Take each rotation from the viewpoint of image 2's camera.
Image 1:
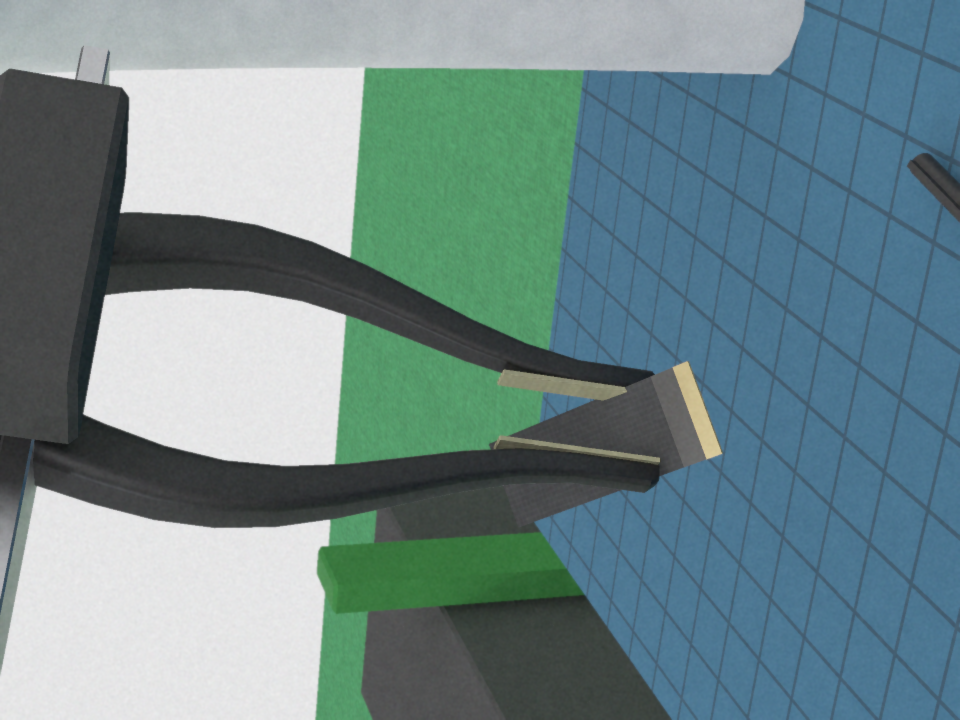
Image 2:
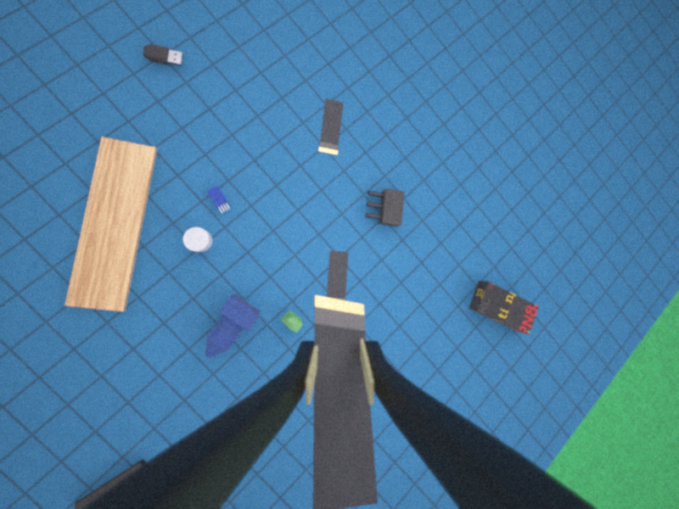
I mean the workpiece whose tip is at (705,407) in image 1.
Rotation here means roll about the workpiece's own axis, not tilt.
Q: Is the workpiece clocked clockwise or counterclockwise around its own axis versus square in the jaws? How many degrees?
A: clockwise, 30°
